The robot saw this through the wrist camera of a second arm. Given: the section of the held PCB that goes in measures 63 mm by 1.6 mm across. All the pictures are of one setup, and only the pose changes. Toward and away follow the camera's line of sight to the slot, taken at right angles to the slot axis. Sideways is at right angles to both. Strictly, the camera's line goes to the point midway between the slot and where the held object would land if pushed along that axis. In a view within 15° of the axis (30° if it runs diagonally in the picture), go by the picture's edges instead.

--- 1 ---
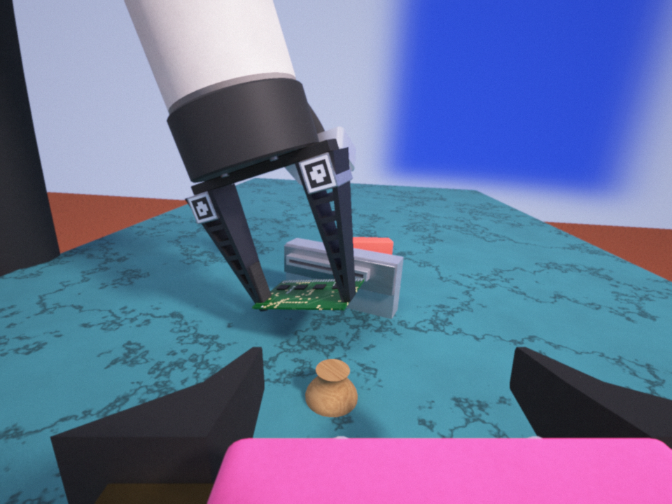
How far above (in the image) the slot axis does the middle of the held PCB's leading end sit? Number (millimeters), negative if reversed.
-6
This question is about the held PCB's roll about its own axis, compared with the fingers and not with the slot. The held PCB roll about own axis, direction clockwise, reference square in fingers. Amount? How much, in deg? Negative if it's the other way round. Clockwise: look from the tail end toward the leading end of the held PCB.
6
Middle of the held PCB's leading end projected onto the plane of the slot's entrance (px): (336, 268)
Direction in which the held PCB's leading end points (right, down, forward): [0.36, -0.34, 0.87]
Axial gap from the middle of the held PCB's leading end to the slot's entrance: 25 mm

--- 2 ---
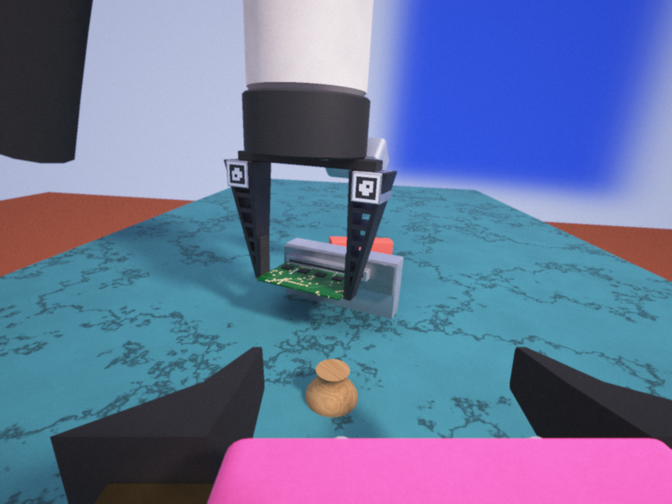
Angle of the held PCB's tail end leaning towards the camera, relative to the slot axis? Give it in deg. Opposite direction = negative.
0
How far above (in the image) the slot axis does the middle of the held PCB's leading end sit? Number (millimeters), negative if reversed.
0
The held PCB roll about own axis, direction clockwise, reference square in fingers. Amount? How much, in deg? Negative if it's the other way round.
0
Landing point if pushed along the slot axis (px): (324, 268)
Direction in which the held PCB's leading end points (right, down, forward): [0.41, -0.28, 0.87]
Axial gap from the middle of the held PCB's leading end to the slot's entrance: 3 mm

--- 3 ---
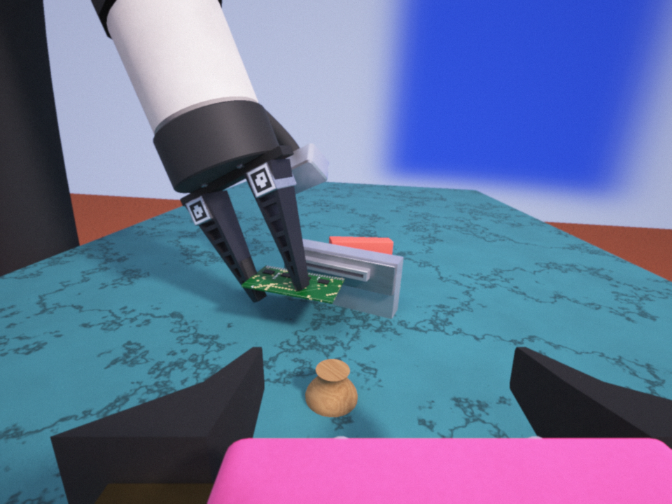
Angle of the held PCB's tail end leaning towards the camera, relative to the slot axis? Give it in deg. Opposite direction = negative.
9
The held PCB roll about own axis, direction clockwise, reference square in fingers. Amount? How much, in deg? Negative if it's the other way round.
29
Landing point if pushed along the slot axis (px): (310, 268)
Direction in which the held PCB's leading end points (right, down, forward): [0.22, -0.29, 0.93]
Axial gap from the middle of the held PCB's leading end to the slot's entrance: 11 mm

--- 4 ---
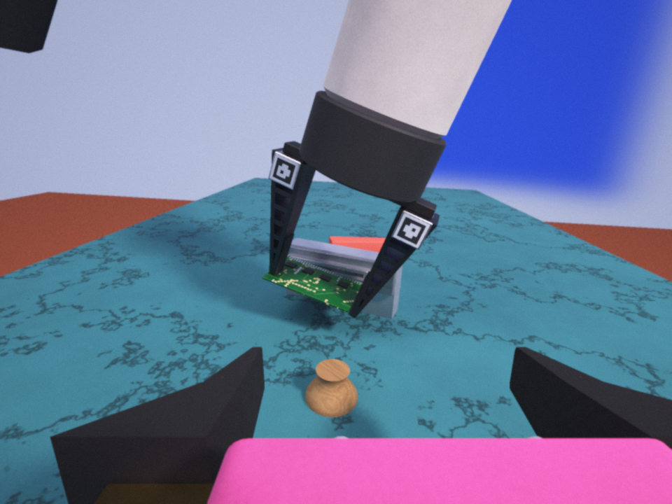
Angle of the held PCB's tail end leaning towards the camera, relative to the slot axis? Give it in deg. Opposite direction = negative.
1
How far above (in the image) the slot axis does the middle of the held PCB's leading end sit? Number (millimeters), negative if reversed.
-2
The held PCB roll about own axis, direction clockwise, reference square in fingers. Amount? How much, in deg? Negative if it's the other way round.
-7
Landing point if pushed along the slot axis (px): (327, 268)
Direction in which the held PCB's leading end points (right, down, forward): [0.33, -0.35, 0.88]
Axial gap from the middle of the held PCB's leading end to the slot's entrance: 4 mm

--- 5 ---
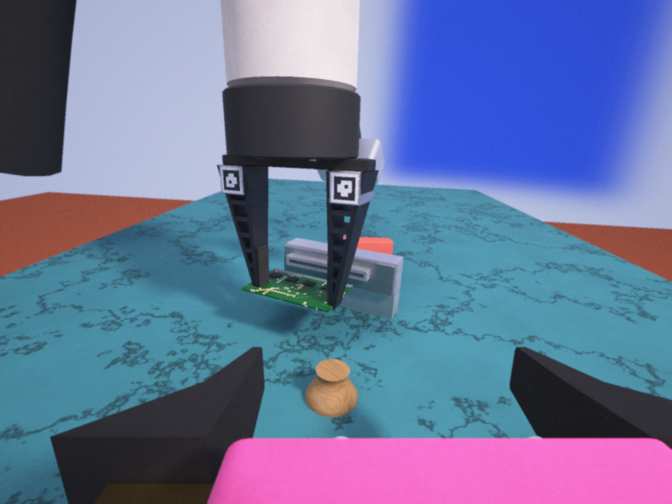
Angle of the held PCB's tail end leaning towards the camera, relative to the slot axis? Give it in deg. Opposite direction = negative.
0
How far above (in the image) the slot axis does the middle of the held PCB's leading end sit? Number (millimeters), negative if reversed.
0
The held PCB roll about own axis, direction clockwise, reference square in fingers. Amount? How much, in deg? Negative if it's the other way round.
2
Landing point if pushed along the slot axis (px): (324, 268)
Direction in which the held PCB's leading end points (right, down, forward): [0.41, -0.28, 0.87]
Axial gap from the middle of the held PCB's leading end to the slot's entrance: 20 mm

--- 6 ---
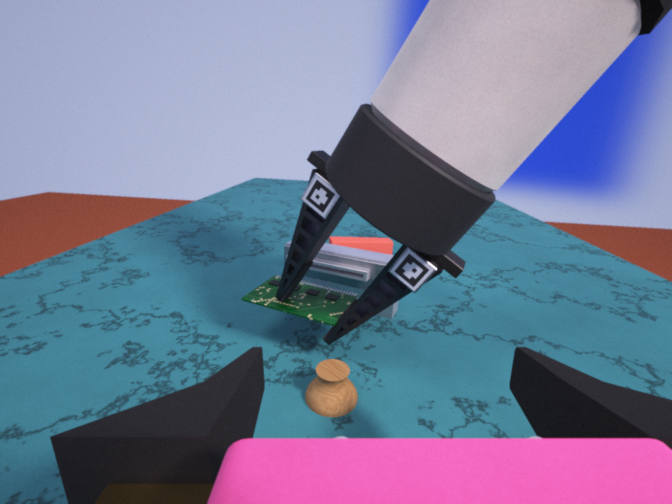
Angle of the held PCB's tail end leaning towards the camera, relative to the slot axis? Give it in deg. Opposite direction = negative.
0
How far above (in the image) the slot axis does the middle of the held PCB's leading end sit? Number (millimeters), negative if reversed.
-6
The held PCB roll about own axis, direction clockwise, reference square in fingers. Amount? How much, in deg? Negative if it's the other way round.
-30
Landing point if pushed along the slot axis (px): (332, 271)
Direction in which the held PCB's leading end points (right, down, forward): [0.38, -0.31, 0.87]
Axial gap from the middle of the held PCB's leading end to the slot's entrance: 29 mm

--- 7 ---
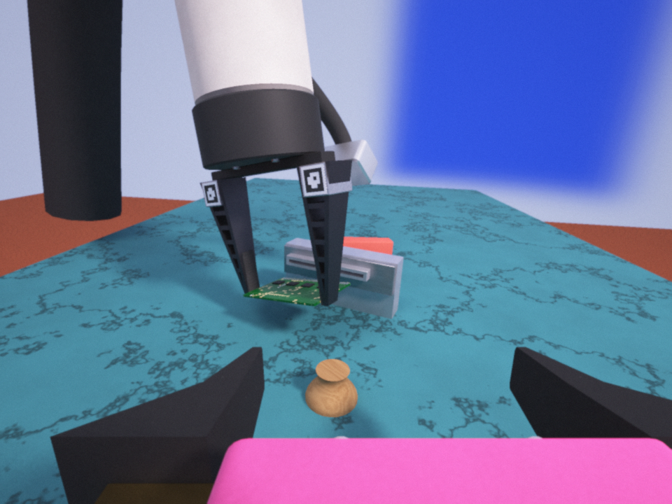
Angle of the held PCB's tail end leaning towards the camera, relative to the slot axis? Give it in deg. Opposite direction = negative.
-7
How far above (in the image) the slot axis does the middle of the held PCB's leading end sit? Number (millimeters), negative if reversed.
-3
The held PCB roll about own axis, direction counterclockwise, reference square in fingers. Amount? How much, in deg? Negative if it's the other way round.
0
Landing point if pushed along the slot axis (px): (324, 272)
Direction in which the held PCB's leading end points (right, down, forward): [0.56, -0.24, 0.79]
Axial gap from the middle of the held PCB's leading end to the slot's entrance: 18 mm

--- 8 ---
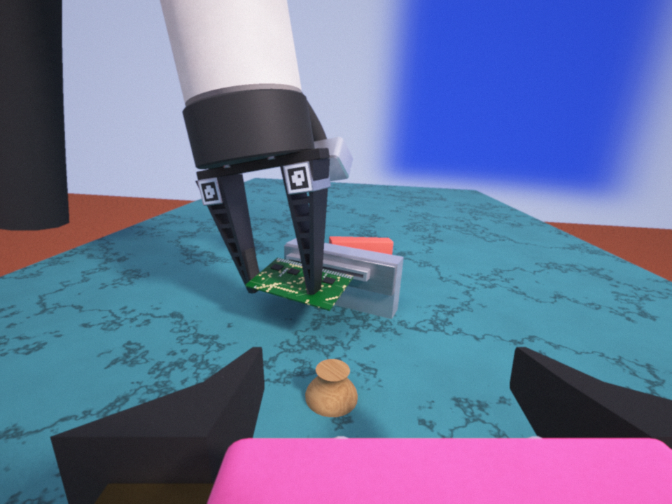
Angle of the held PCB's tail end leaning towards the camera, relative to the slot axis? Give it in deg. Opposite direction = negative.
-7
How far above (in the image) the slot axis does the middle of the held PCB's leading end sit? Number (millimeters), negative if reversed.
5
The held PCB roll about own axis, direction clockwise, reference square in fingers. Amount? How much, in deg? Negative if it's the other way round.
15
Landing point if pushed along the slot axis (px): (321, 262)
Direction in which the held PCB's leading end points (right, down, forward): [0.40, -0.45, 0.80]
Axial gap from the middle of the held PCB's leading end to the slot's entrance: 13 mm
